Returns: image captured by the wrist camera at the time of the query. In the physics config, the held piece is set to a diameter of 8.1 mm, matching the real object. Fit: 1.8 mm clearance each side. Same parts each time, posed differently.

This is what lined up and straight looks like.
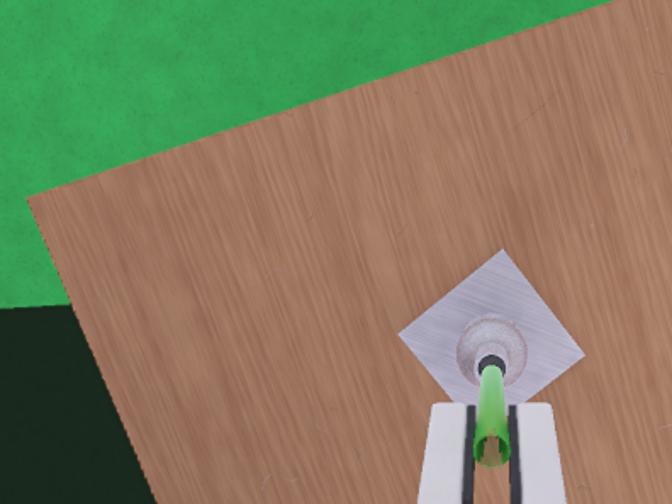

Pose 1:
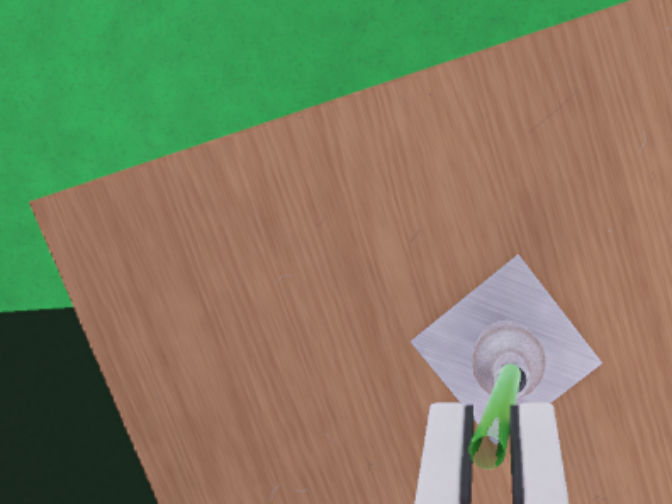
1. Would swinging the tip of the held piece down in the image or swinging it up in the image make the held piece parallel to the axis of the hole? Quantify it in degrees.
0°
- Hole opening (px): x=512, y=380
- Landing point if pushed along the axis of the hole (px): x=509, y=370

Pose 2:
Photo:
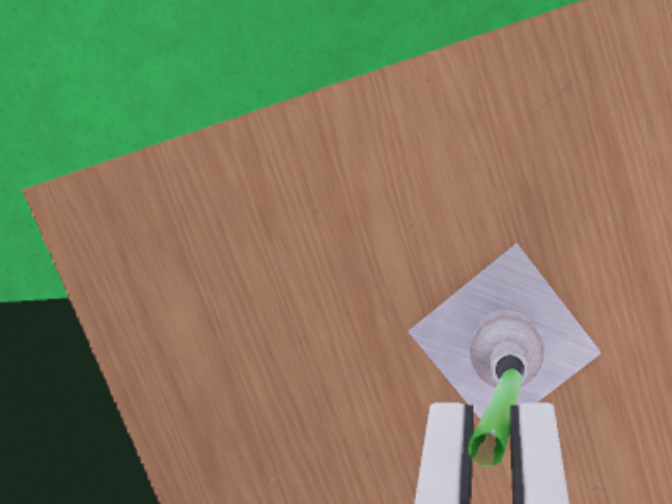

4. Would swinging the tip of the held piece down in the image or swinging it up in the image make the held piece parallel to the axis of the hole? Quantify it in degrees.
Up, 2°
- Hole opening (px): x=510, y=369
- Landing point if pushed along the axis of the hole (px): x=510, y=375

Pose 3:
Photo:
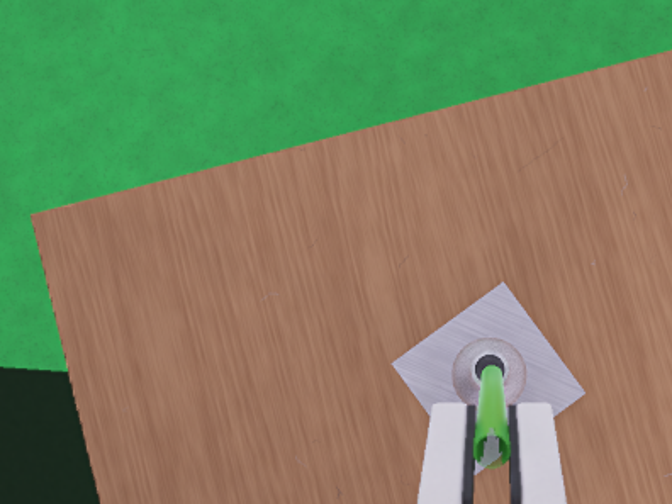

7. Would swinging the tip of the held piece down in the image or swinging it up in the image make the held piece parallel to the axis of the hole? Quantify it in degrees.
Down, 12°
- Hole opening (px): x=489, y=369
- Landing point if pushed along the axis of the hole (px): x=491, y=376
